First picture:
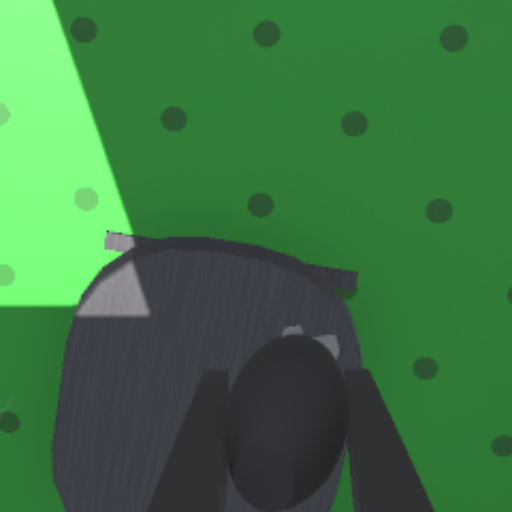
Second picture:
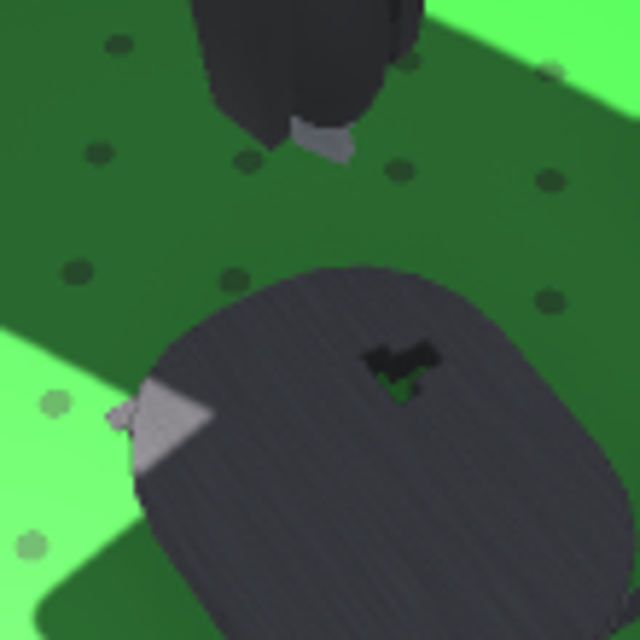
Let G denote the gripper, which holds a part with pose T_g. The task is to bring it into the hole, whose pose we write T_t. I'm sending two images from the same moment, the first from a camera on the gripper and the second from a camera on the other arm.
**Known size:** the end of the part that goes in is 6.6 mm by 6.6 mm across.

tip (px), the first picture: (314,344)
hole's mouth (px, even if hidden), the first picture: (284,373)
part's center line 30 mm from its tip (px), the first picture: (273,453)
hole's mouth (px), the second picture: (407,364)
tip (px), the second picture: (335,133)
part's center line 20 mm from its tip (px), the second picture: (309,23)
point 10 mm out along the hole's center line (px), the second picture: (412,313)
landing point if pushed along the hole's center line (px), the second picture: (331,260)
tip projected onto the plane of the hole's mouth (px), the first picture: (310,275)
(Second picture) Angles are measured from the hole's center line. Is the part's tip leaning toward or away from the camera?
It's leaning away from the camera.
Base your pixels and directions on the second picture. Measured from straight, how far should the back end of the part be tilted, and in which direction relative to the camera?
7°, away from the camera
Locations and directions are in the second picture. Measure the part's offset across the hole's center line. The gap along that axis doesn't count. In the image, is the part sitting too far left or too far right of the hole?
Left
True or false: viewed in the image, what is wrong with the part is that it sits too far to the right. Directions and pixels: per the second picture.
False
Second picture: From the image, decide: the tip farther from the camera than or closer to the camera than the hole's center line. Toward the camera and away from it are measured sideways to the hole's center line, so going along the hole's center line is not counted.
farther
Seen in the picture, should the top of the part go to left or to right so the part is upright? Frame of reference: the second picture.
right
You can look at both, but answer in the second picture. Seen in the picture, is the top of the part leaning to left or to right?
left
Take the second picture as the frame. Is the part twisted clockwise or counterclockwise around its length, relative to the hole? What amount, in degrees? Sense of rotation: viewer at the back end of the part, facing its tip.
counterclockwise, 24°
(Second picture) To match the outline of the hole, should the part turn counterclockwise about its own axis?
no
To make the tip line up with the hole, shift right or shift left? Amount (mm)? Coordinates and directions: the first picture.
left, 4.6 mm
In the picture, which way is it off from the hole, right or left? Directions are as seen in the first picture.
right
